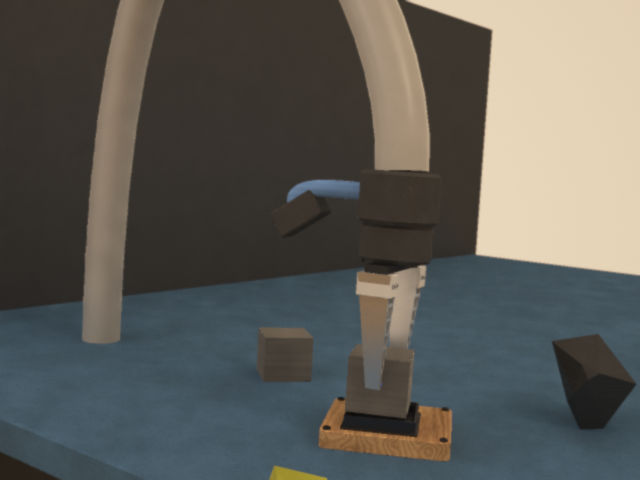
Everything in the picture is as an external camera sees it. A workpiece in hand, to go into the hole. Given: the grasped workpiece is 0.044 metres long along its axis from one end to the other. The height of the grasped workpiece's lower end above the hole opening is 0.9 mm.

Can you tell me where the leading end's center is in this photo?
[378, 406]
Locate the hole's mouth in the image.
[382, 408]
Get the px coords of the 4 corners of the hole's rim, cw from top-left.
[356, 397], [414, 403], [411, 421], [348, 414]
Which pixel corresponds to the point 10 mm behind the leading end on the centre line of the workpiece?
[379, 394]
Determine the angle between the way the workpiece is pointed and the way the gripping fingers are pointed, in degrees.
0 degrees
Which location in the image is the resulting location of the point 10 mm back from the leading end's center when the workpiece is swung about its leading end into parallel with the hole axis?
[379, 394]
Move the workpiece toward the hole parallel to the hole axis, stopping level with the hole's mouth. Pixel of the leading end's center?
[378, 407]
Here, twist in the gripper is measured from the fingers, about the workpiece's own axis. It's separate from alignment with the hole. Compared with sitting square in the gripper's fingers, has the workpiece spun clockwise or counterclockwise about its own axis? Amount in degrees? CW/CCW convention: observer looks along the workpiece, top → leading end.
Counterclockwise, 13 degrees
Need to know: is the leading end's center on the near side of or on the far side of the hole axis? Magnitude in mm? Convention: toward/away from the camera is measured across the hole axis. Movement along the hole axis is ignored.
Can't tell exactly from this view: probably between 3.0 mm to the near side and 9.0 mm to the far side. A closer look or another angle would help.
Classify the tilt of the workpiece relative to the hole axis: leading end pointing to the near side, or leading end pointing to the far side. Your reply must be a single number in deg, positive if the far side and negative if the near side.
-1
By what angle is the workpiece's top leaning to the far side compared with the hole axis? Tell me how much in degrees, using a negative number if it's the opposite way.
+1
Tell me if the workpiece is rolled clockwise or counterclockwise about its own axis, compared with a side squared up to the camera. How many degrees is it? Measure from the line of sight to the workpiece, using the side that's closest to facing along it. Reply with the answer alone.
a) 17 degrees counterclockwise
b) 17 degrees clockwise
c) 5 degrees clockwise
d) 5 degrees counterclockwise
c
